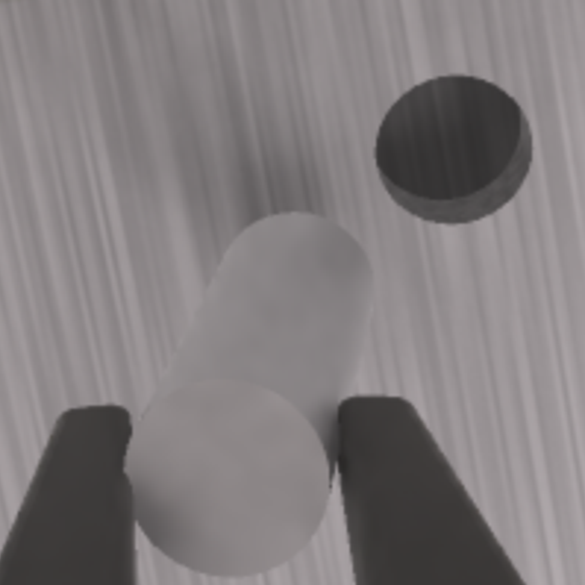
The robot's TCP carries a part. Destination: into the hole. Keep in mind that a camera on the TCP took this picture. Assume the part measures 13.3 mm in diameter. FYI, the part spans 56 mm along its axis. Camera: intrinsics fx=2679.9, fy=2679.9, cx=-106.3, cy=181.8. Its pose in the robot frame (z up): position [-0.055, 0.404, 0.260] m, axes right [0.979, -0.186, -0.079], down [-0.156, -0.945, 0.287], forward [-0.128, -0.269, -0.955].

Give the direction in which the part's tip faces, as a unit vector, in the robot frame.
[0.12, -0.13, -0.98]

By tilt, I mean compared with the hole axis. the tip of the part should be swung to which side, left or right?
left

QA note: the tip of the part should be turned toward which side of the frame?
Left

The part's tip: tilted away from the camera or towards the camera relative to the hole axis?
Away

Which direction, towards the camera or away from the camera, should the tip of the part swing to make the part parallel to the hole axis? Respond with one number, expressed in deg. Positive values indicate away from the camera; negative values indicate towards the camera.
-8

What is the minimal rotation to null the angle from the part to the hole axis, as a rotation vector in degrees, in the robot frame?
[7, 7, 0]

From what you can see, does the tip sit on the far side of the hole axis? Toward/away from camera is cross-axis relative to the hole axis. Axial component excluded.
Yes

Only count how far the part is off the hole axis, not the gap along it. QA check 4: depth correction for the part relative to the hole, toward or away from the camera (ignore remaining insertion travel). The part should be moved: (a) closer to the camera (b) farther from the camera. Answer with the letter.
a

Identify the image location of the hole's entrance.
(453, 150)

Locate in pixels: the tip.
(295, 289)

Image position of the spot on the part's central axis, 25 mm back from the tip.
(269, 360)

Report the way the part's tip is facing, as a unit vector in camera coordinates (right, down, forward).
[0.22, -0.18, 0.96]

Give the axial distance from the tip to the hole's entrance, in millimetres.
11.3

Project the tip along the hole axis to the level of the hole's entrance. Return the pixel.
(287, 247)
